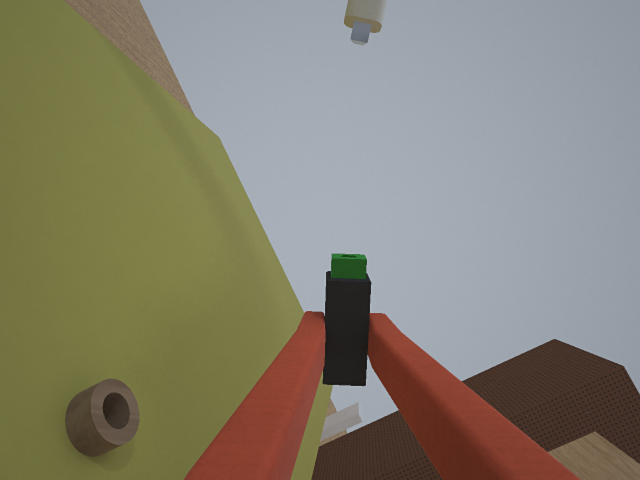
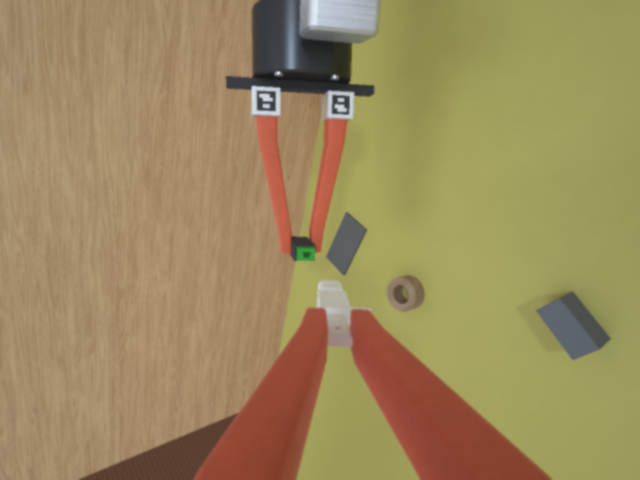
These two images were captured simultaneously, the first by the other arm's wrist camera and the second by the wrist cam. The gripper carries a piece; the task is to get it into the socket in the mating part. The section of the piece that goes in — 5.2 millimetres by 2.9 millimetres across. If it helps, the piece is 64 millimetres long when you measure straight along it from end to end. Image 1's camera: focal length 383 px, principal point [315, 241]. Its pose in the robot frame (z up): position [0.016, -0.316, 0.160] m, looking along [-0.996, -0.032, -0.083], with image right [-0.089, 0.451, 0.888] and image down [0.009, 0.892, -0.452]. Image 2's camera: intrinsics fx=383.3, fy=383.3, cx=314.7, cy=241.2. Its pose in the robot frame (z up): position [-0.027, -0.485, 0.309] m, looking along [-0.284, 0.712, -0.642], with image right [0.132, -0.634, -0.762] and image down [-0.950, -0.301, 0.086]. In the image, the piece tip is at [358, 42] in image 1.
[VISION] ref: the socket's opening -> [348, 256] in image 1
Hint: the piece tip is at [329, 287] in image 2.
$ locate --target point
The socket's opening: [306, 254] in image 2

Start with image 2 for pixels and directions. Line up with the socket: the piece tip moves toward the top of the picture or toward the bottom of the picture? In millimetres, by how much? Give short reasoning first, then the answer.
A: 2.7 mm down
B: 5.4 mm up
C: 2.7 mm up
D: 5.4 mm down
Tip at [329, 287], socket at [306, 254]
Gap along the axis ≈ 64.1 mm
Pushed straight in, it lands at [305, 258]
Its miss has a component of 4.1 px toward the bottom of the picture
Scale that way ≈ 1.54 px/mm
Offset = 4.1 / 1.54 = 2.7 mm
=> C
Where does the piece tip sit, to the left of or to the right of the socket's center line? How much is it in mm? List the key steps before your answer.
Tip at [329, 287], socket at [306, 254]
Gap along the axis ≈ 64.1 mm
Pushed straight in, it lands at [305, 258]
Its miss has a component of 0.7 px left
Scale that way ≈ 1.55 px/mm
Offset = 0.7 / 1.55 = 0.5 mm
=> 0.5 mm left
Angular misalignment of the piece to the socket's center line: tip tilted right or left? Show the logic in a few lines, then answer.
Tip at [329, 287]
50 mm back along its center line: [336, 325]
If it were straight, that would be at [362, 327]
The difference has a component of 25.5 px left
At about 2.78 px/mm, that's 25.5 / 2.78 = 9.2 mm
Its tail end leans asin(9.2 / 50) = 11° that way, so its tip points right
=> Right
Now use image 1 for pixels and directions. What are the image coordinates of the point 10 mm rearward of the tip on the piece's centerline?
[366, 7]
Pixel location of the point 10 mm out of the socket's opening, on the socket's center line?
[350, 224]
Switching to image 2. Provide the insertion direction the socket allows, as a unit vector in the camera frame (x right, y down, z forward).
[-0.20, -0.17, 0.97]
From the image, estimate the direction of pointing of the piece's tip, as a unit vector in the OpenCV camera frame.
[-0.01, -0.15, 0.99]
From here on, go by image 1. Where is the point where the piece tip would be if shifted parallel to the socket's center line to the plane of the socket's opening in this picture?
[349, 254]
